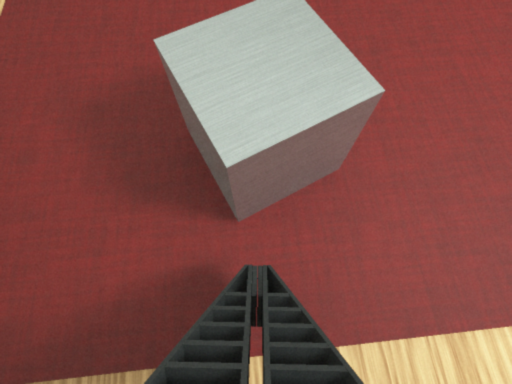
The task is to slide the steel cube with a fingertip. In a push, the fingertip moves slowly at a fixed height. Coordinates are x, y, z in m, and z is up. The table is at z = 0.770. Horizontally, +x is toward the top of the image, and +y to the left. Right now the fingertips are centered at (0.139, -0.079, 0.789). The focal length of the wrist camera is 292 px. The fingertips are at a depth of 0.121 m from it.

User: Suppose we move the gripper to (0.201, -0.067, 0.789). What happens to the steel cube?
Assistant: It slides, and turns clockwise by about 25° (seen from above).

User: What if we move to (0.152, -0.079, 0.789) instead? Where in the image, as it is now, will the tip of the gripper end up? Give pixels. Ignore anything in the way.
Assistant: (257, 247)

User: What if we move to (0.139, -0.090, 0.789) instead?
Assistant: (283, 280)
